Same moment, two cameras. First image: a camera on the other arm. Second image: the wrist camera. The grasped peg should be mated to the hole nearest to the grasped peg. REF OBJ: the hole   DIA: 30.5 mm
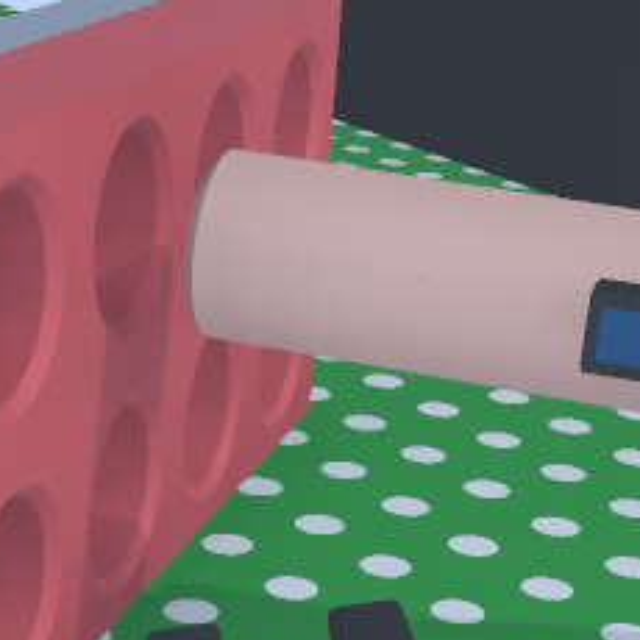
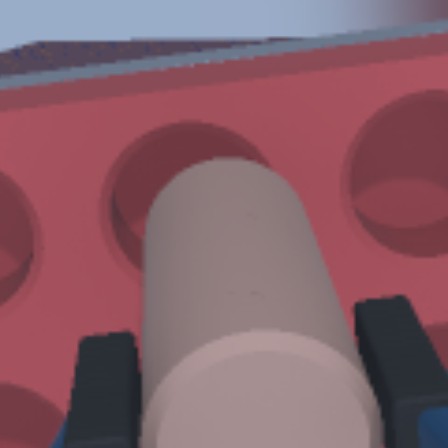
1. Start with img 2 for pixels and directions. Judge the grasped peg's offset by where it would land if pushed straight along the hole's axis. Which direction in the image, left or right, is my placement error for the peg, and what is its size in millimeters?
Right, 5.9 mm
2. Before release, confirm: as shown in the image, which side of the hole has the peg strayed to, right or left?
Right
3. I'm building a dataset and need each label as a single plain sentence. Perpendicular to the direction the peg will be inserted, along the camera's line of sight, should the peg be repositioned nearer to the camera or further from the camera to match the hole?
It should be repositioned nearer to the camera.
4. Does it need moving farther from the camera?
No.
